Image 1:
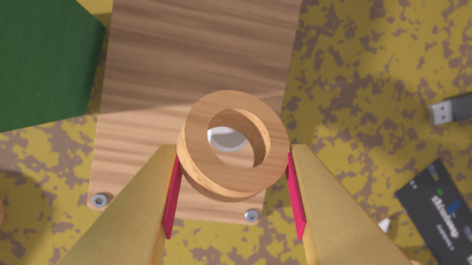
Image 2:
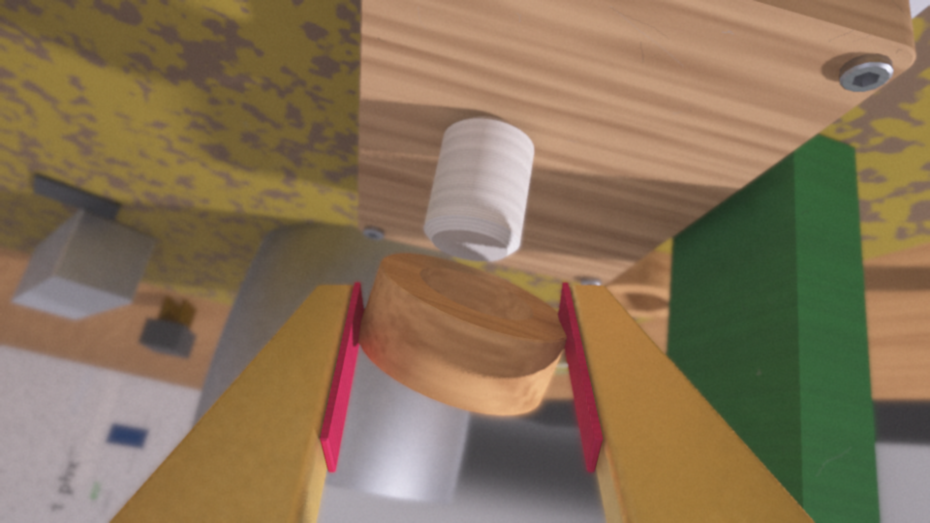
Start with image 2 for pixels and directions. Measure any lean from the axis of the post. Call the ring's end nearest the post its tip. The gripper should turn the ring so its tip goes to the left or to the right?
So the tip goes to the left.

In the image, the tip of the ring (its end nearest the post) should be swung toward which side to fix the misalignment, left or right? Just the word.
left

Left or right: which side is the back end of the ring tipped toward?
Left

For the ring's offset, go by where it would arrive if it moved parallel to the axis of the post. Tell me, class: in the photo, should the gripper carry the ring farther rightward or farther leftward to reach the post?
It should carry it farther leftward.

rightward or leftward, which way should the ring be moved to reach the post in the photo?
leftward

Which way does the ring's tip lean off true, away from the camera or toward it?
Toward

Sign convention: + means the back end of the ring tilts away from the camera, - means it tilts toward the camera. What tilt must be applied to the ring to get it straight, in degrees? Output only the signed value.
-33.6

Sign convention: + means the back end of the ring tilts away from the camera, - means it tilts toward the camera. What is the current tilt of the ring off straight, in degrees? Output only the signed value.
+33.6

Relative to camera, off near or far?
Near
